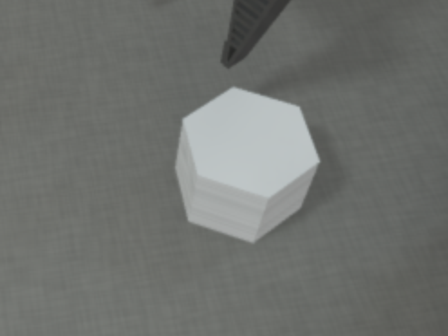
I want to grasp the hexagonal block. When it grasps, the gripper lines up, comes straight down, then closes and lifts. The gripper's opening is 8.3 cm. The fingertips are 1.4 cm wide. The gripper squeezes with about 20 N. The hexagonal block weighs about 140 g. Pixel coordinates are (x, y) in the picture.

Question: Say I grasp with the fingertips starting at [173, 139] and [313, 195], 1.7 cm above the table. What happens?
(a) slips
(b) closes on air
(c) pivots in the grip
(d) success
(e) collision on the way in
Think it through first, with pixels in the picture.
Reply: Way in: clear.
The fingers overlap it by 2.8 cm from their tips.
Width at the pads: 7.3 cm
Once gripped, the pads press on it head-on.
Weight: about 140 g
Center of mass: [243, 164], 0.3 cm horizontally from the middle of where it's gripped
The pads can hold that.
Answer: d
